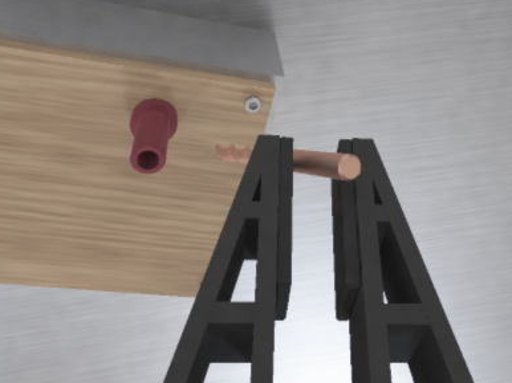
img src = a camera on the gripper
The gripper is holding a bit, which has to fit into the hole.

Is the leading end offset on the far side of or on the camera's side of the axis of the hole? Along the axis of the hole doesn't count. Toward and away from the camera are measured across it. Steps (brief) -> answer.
Leading end at [221, 151], hole at [148, 160]
Gap along the axis ≈ 6.9 mm
Pushed straight in, it lands at [220, 136]
Its miss has a component of 25.9 px towards the camera
Scale that way ≈ 3.35 px/mm
Offset = 25.9 / 3.35 = 7.7 mm
Answer: Camera's side
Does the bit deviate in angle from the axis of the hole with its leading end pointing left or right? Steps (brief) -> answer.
Leading end at [221, 151]
50 mm back along its center line: [308, 162]
If it were straight, that would be at [224, 310]
The difference has a component of 72.6 px right
At about 5.62 px/mm, that's 72.6 / 5.62 = 12.9 mm
Its rear end leans asin(12.9 / 50) = 15° that way, so its leading end points left
Answer: Left
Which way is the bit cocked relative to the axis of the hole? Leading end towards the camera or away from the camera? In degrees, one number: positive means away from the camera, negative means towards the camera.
+31
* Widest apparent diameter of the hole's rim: 23 px
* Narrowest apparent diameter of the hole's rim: 19 px
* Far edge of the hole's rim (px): [147, 169]
